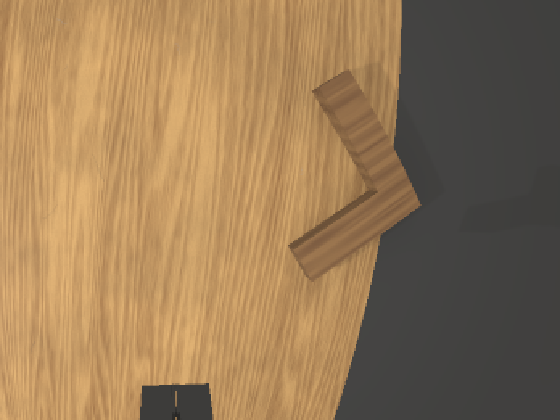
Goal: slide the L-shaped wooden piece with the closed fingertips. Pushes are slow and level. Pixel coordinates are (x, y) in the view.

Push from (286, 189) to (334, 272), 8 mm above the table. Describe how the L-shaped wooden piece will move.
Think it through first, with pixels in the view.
In the view, it goes mostly down.
The center of mass is at (359, 182).
The push's line passes left of the center of mass.
Pushing down, left of the center of mass, turns it counterclockwise.
Answer: It slides, and turns counterclockwise by about 35° (seen from above).
